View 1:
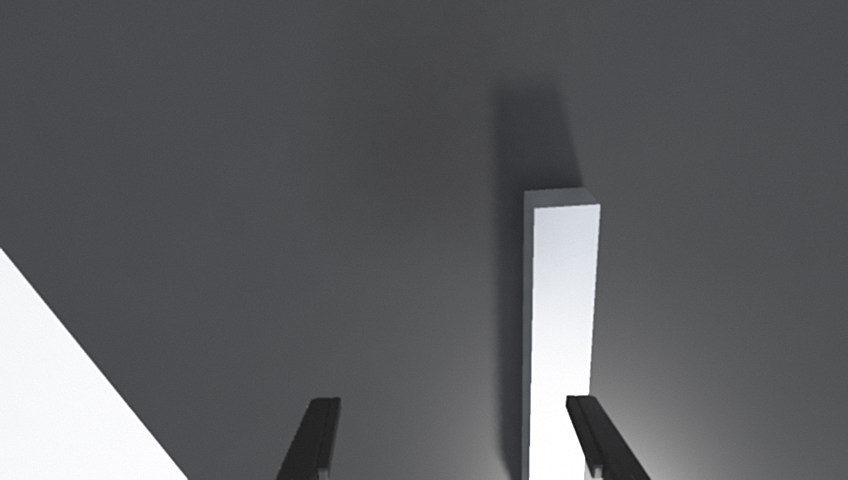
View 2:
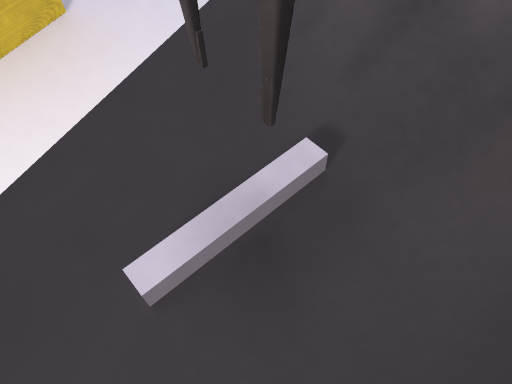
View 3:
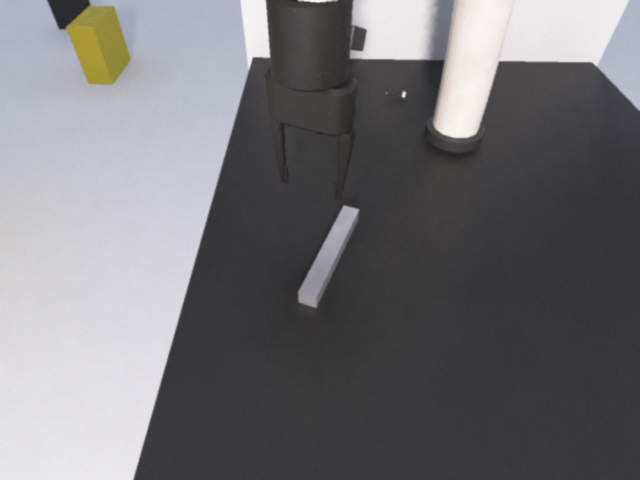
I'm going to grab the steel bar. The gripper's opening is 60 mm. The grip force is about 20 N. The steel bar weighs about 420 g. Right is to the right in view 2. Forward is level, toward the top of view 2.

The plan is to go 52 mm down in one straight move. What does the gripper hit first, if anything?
The steel bar
